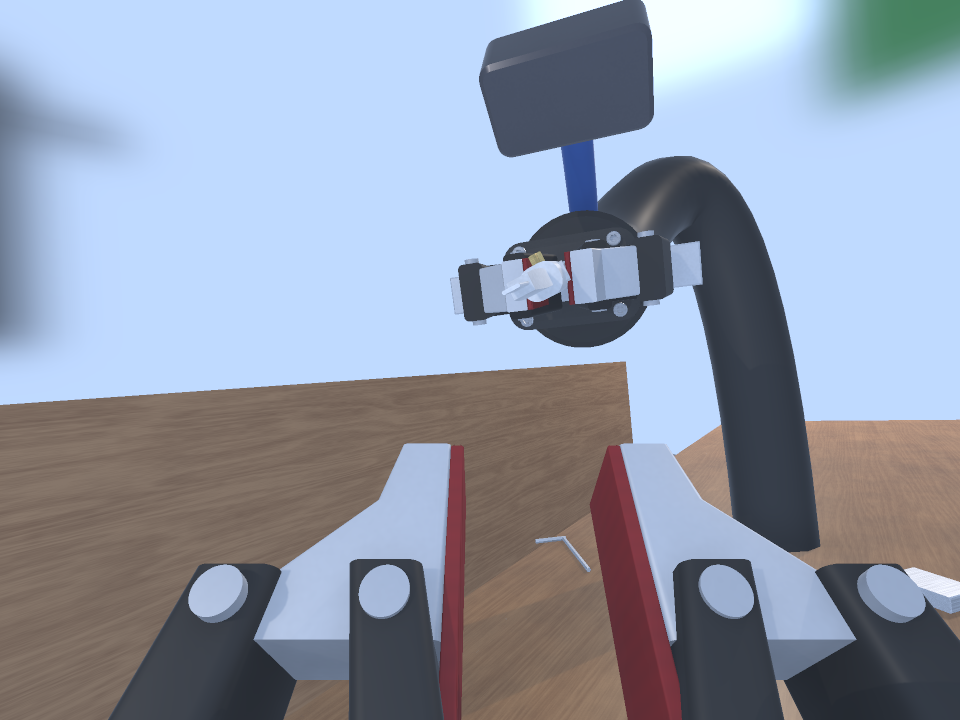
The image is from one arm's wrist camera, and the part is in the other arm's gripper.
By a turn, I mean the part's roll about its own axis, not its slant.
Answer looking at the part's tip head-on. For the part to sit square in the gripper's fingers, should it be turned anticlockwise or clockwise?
Clockwise
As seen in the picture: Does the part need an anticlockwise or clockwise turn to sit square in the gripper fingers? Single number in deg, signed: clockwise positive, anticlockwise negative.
20
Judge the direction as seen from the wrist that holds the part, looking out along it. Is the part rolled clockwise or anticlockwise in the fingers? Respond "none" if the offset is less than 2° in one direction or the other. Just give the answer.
Clockwise
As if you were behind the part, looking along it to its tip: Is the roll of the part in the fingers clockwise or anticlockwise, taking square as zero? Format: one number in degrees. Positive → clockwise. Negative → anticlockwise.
20
